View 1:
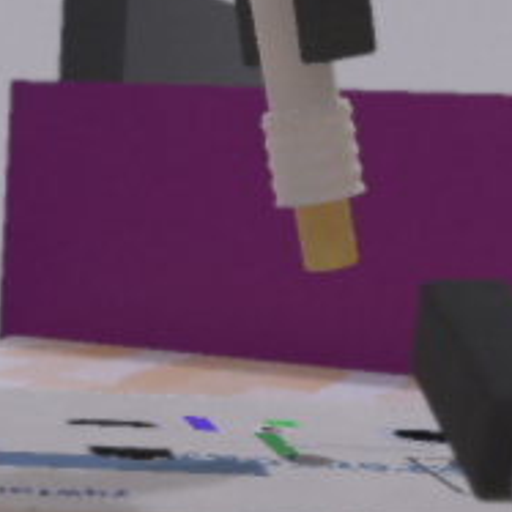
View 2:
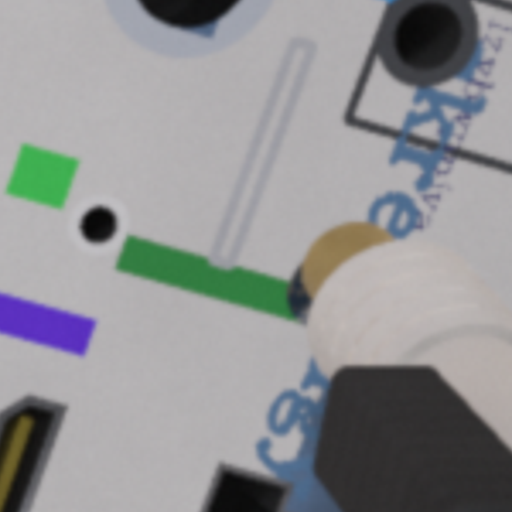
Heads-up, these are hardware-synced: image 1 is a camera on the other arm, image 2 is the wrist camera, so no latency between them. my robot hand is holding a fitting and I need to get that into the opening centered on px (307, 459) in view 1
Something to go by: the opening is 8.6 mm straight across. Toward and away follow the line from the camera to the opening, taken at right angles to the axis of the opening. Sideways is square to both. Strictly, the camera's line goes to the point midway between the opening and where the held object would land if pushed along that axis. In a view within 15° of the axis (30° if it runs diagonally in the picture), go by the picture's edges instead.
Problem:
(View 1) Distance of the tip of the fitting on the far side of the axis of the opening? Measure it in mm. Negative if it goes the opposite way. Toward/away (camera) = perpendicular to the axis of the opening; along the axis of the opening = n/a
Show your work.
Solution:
View 1: tip at (331, 265), opening at (307, 459)
View 2: tip at (348, 263), opening at (327, 291)
Let g be the gap along the axis, d the offset away from view 1's camera, and s the offset to the right in view 1
s ≈ 1.5 mm
In view 1 it looks 31.4 mm out along the axis: 0.98 g + 0.18 d = 31.4
In view 2 it looks 0.4 mm out along the axis: 0.41 g - 0.91 d + 0.1 s = 0.4
Solving: g = 29.6 mm, d = 13.1 mm
Final answer: +13.1

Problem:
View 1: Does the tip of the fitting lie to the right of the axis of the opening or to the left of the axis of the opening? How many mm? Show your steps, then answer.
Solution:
Tip at (331, 265), opening at (307, 459)
Gap along the axis ≈ 29.6 mm
Pushed straight in, it lands at (318, 445)
Its miss has a component of 9.6 px right
Scale that way ≈ 6.43 px/mm
Offset = 9.6 / 6.43 = 1.5 mm
Final answer: 1.5 mm right

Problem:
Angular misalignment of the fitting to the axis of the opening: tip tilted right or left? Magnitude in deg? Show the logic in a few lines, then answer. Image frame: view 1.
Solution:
Tip at (331, 265)
30 mm back along its center line: (300, 80)
If it were straight, that would be at (345, 76)
The difference has a component of 44.6 px left
At about 6.47 px/mm, that's 44.6 / 6.47 = 6.9 mm
Its back end leans asin(6.9 / 30) = 13° that way, so its tip points right
Final answer: 13 deg right

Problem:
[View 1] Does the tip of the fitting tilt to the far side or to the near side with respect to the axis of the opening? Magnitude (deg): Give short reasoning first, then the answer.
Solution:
If it were straight, the fitting would be seen about 86° from end-on
It's seen about 80° from end-on
Its back end leans 86 - 80 = 6° to the near side, so its tip points to the far side
Final answer: 6 deg to the far side

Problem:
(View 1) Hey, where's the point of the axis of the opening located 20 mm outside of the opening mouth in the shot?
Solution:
(316, 331)

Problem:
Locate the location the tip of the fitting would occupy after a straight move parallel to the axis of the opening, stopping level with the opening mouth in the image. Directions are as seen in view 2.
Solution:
(235, 217)

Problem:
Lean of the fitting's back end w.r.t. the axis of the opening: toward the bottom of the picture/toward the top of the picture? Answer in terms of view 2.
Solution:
Down
